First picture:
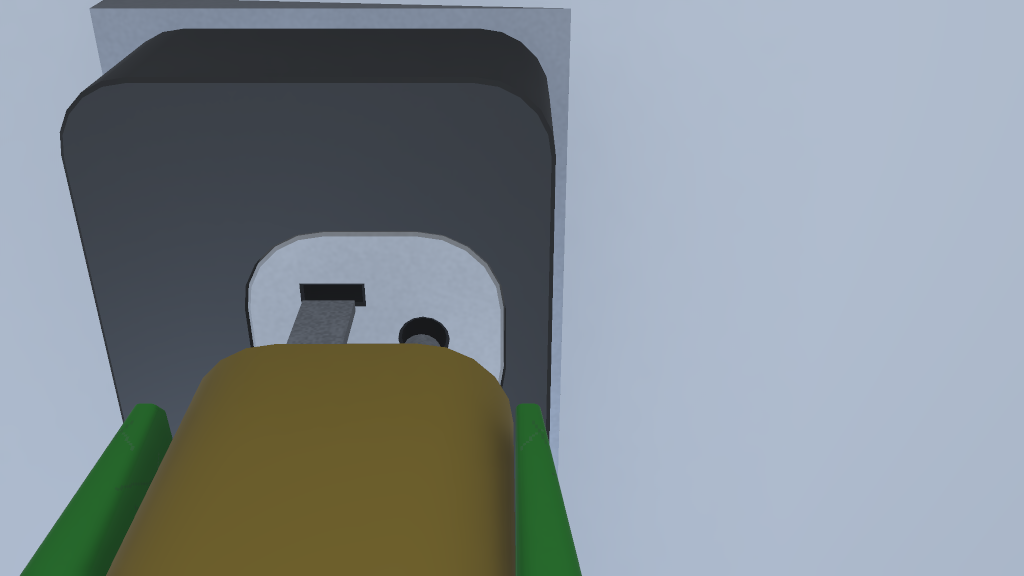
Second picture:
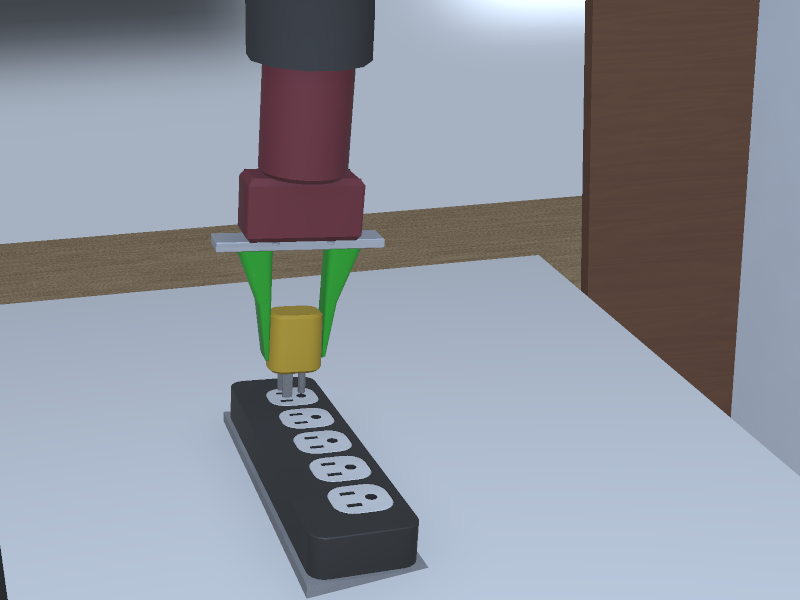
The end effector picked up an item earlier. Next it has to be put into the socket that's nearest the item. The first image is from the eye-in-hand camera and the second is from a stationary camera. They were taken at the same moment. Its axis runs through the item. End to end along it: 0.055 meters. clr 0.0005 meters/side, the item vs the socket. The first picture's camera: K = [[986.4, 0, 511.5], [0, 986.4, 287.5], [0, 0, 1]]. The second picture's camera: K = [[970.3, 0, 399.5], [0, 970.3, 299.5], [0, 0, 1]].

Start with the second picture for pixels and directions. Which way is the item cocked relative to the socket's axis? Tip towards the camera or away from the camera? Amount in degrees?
1 degree towards
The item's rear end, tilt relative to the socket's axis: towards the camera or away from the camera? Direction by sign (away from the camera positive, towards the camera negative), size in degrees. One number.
1
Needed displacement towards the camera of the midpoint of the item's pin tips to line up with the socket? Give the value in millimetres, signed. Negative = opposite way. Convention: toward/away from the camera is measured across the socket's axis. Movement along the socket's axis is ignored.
0.0
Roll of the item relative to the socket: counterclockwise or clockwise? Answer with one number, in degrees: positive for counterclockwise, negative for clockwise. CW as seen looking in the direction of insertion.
0
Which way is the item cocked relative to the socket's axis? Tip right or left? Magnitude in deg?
0 degrees
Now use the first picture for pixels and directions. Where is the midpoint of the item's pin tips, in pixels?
[375, 348]
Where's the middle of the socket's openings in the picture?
[377, 338]
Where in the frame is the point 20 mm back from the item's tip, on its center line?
[353, 446]
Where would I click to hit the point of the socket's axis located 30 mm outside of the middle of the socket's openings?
[341, 495]
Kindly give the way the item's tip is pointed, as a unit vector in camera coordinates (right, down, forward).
[-0.01, -0.47, 0.88]
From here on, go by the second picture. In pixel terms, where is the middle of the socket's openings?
[292, 396]
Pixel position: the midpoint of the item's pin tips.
[292, 393]
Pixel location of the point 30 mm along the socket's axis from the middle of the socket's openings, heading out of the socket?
[293, 352]
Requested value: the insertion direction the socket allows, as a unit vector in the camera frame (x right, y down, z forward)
[-0.06, 0.96, 0.28]
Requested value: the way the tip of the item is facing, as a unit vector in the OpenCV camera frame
[-0.06, 0.96, 0.27]
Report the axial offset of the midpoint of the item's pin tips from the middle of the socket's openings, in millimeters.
2.3
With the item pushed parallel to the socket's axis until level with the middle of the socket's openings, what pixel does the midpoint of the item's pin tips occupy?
[292, 396]
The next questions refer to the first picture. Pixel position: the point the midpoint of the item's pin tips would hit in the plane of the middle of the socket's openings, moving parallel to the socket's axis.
[377, 339]
